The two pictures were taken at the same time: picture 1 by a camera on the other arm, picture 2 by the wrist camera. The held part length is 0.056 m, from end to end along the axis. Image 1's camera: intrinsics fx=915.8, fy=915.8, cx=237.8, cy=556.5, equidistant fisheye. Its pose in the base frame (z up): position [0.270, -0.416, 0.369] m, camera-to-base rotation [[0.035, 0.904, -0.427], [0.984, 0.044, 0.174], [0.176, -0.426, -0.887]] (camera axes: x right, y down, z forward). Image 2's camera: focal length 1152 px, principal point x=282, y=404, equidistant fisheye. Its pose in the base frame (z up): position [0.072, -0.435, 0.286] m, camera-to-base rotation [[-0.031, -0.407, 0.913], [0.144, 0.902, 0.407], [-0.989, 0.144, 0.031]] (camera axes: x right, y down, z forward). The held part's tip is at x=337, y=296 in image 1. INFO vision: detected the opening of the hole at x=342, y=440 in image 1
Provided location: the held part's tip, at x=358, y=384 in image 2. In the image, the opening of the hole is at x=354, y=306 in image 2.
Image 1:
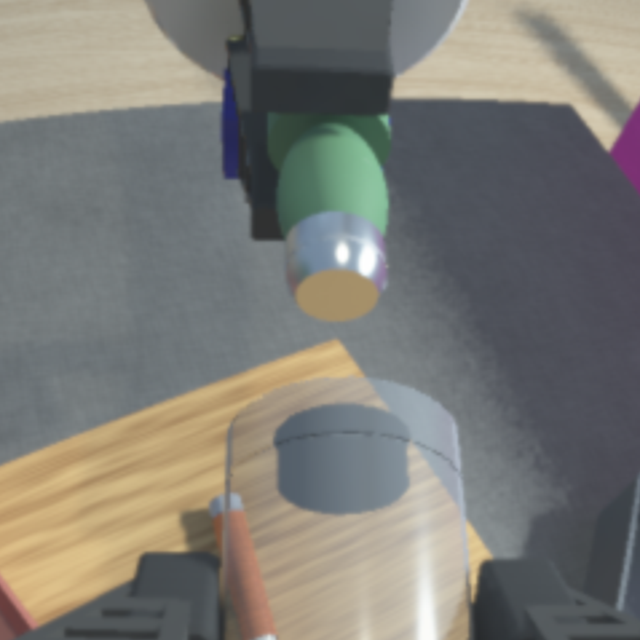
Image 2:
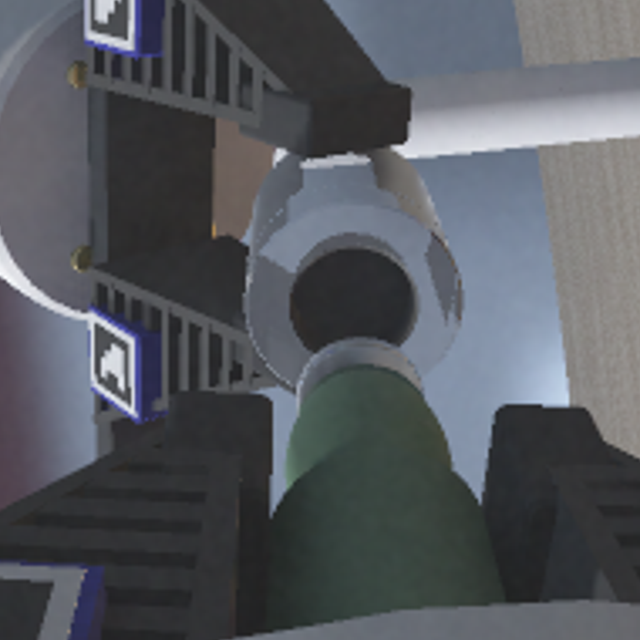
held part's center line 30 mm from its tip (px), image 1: x=329, y=149
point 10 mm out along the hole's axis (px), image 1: x=339, y=373
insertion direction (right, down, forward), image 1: [-0.03, 0.92, -0.40]
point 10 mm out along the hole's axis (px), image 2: x=358, y=338
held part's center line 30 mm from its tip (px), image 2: x=376, y=537
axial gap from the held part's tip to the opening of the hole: 0.022 m
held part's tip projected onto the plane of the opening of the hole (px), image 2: x=348, y=306
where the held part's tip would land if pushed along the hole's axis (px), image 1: x=342, y=437
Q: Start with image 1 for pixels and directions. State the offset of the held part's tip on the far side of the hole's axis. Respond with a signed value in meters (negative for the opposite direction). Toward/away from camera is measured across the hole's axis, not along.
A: -0.001
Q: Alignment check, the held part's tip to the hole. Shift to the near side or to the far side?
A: far side
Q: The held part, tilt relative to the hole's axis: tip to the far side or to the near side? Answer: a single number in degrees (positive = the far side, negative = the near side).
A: 0
